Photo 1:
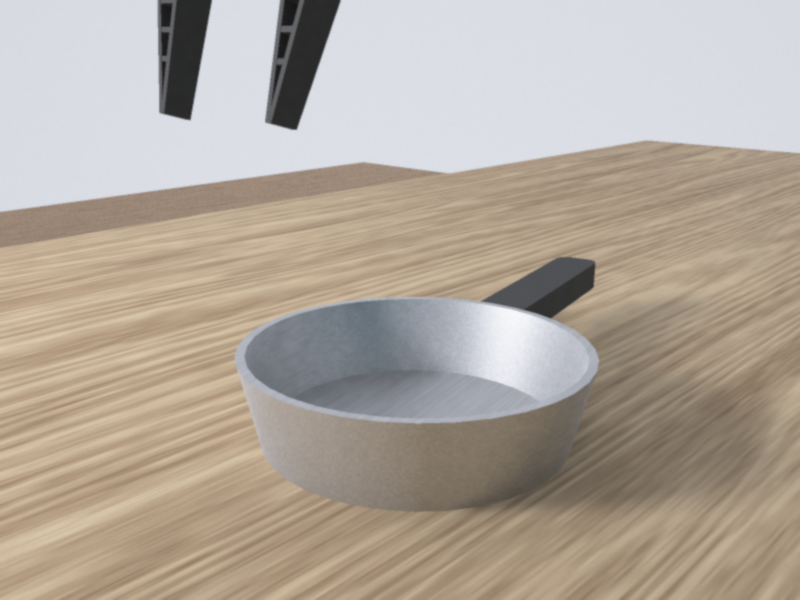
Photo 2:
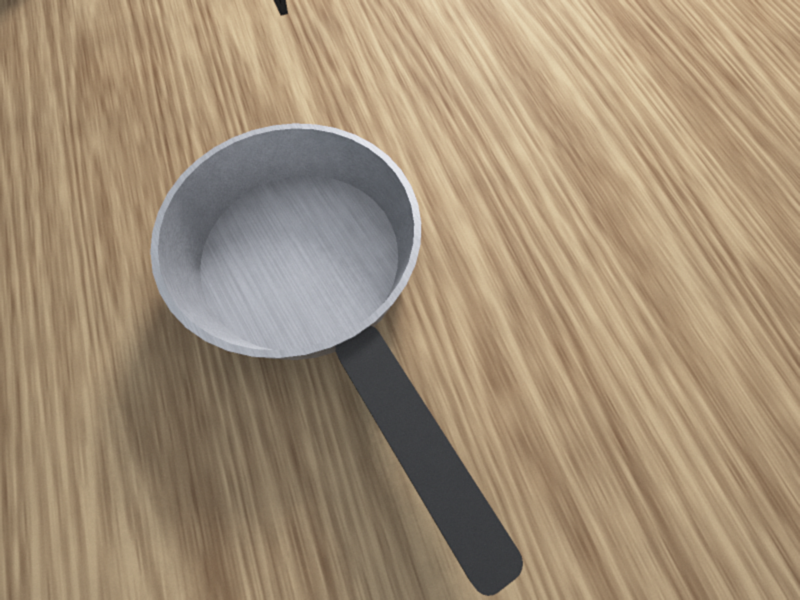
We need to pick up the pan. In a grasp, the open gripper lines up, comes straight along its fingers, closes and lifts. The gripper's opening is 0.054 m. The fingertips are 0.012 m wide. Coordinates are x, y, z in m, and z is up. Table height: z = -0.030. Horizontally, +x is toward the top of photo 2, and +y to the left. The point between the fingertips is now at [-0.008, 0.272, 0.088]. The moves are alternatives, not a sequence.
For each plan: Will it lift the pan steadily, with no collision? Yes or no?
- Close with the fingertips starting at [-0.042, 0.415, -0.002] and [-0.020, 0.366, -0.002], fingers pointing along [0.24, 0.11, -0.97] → No
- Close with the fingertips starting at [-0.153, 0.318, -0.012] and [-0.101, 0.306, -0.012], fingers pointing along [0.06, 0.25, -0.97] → No
